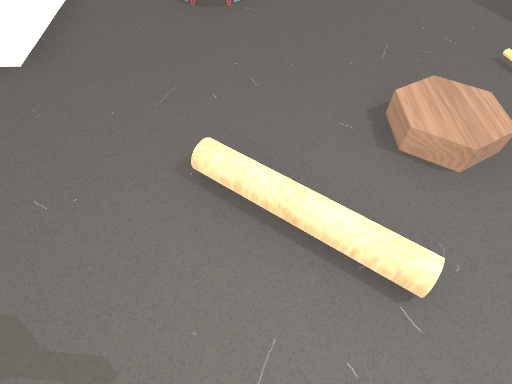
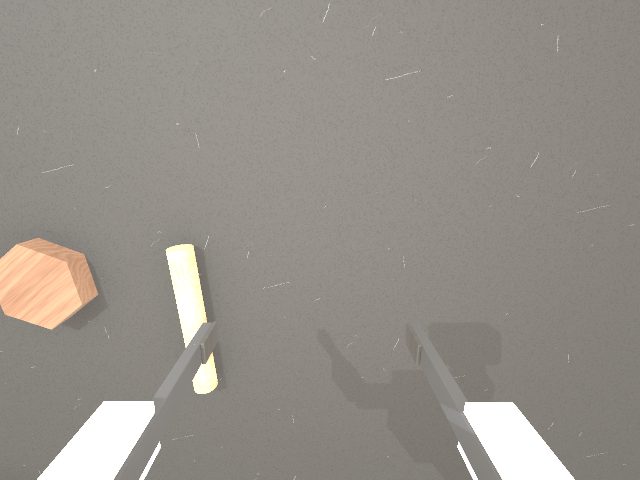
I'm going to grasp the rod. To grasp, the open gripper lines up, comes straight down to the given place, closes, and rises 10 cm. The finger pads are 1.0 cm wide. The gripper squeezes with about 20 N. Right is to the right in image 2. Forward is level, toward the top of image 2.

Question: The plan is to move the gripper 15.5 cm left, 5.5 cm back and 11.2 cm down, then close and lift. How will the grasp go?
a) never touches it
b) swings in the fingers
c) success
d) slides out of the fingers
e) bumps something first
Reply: e

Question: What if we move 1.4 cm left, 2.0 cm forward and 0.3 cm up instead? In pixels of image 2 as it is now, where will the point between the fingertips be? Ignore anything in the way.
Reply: [280, 297]

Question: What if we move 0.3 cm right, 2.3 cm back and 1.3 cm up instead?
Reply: [319, 390]
